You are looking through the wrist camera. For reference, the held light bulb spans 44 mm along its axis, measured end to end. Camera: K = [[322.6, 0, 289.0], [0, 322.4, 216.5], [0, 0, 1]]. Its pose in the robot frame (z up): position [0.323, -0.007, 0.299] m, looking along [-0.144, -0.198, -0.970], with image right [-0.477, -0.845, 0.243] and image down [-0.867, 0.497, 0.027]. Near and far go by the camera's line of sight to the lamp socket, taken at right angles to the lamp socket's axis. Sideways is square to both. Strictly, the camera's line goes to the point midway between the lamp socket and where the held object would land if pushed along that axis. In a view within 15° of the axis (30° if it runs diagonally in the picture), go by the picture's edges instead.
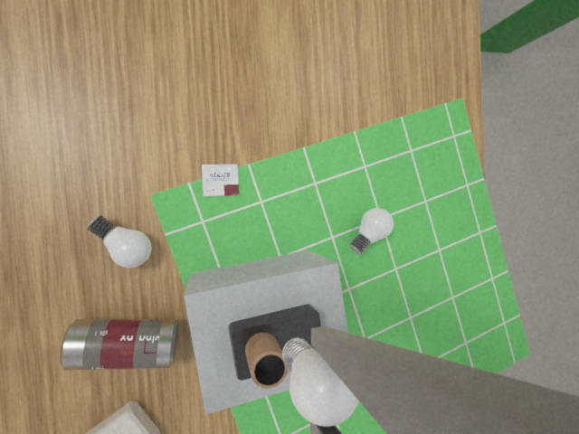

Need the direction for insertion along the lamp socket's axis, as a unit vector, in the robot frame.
[0.00, 0.00, -1.00]
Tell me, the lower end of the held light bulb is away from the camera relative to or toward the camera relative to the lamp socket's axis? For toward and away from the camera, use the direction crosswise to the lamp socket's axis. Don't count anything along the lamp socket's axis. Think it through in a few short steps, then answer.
Leading end at (295, 351), lamp socket at (269, 370)
Gap along the axis ≈ 12.0 mm
Pushed straight in, it lands at (289, 341)
Its miss has a component of 15.3 px toward the camera
Scale that way ≈ 1.88 px/mm
Offset = 15.3 / 1.88 = 8.1 mm
Final answer: toward
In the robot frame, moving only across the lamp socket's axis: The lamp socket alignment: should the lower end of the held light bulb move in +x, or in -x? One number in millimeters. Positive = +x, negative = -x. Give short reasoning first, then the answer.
Move right ≈ -14.7 mm, along [-0.08, -1.00, 0.00]
Move away from the camera ≈ 8.1 mm, along [-1.00, 0.08, 0.00]
x: -14.7 × -0.08 + 8.1 × -1.0 = -6.9 mm
Final answer: -6.9
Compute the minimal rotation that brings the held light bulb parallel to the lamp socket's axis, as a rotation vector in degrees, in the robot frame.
[-6, 3, 0]
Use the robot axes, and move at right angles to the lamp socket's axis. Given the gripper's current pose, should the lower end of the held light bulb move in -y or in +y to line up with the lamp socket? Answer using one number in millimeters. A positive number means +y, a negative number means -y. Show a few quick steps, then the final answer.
Move right ≈ -14.7 mm, along [-0.08, -1.00, 0.00]
Move away from the camera ≈ 8.1 mm, along [-1.00, 0.08, 0.00]
y: -14.7 × -1.0 + 8.1 × 0.08 = 15.3 mm
Final answer: 15.3
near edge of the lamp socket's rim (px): (263, 356)
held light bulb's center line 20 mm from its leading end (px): (313, 371)
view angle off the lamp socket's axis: 29°
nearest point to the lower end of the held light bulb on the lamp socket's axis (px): (274, 382)
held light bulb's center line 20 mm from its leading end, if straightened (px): (308, 372)
